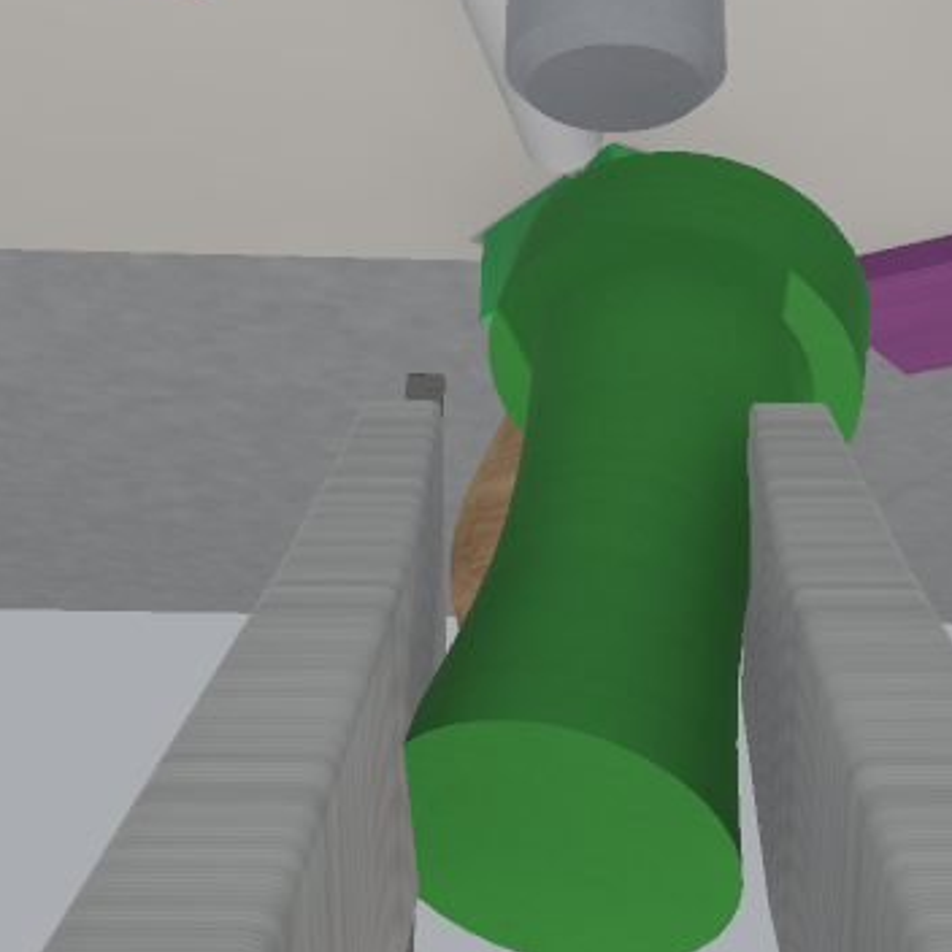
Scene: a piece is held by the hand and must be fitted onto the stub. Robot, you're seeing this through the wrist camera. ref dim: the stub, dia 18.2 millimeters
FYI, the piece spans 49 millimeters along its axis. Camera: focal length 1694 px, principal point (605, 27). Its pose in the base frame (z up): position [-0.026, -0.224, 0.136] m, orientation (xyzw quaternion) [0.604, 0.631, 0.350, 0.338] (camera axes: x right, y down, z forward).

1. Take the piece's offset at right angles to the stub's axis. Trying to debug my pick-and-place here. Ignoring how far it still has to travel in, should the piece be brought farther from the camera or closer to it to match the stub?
Closer
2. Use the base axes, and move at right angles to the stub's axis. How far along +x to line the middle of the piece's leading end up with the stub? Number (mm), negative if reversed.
-8.4
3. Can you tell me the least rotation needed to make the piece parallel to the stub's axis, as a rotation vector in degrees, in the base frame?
[-13, 27, 0]
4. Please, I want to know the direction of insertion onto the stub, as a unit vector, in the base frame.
[0.00, 0.00, -1.00]
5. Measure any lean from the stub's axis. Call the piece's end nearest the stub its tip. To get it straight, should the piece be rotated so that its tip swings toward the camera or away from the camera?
Toward the camera
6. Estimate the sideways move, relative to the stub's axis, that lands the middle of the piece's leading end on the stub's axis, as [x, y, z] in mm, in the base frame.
[-8.4, -6.6, 0.0]
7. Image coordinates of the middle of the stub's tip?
(615, 90)
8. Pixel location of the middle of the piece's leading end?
(691, 297)
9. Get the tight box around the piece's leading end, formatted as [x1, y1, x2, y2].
[519, 149, 870, 430]
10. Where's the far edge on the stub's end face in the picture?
(617, 132)
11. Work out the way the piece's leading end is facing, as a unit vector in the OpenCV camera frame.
[0.20, -0.50, 0.85]
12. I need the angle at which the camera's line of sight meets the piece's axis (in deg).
40.0°
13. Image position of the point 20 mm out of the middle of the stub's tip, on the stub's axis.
(615, 322)
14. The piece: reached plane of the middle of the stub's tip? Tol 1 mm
No
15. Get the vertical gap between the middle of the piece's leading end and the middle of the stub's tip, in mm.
14.3 mm
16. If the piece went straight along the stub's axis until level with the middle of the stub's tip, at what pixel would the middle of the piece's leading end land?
(687, 140)
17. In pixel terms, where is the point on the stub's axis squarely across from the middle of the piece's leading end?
(615, 253)
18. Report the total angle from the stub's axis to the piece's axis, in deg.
29.9°
